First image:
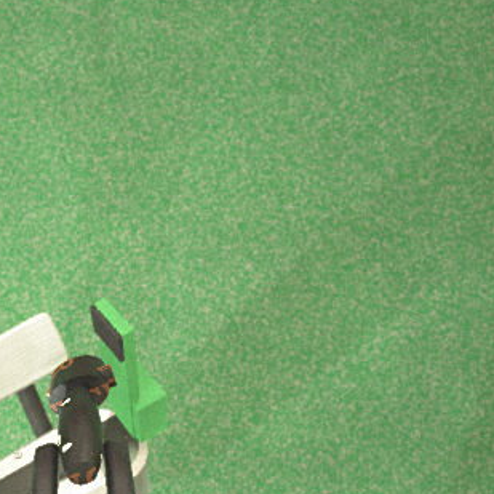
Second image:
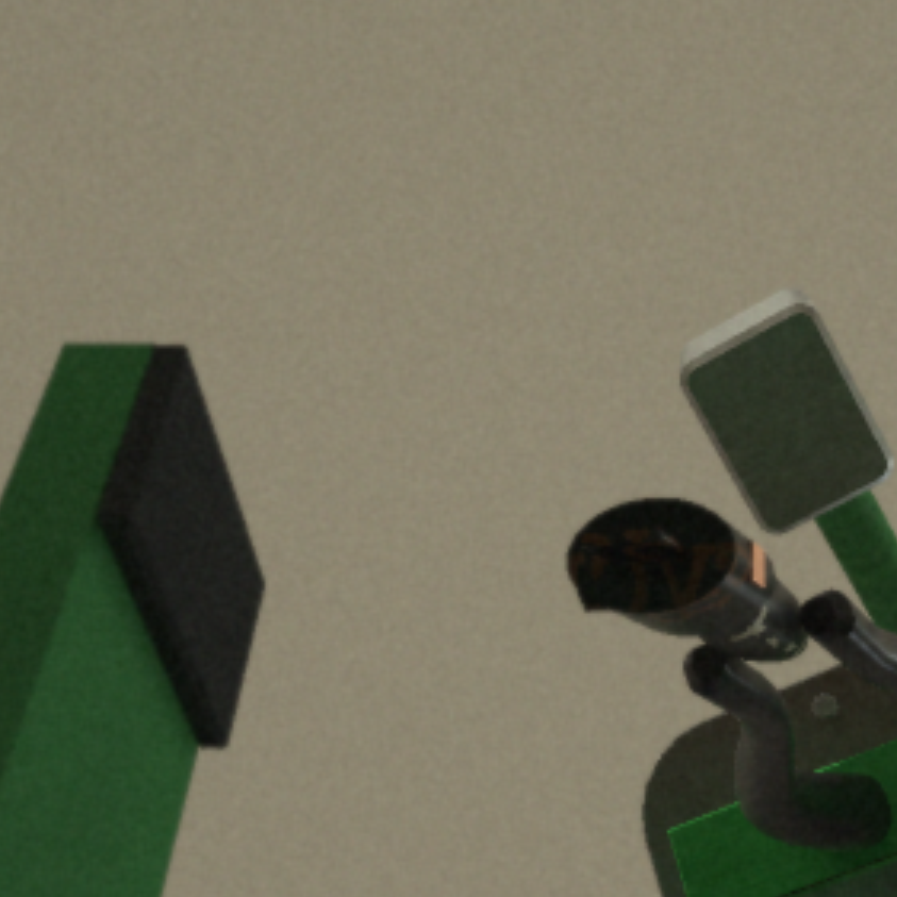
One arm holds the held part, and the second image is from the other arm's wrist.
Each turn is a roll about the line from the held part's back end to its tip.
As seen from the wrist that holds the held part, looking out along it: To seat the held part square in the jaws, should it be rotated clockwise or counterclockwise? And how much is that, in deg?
20° clockwise

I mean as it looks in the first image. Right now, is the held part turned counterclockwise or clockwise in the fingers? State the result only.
Counterclockwise

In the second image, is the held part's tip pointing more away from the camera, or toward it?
Toward
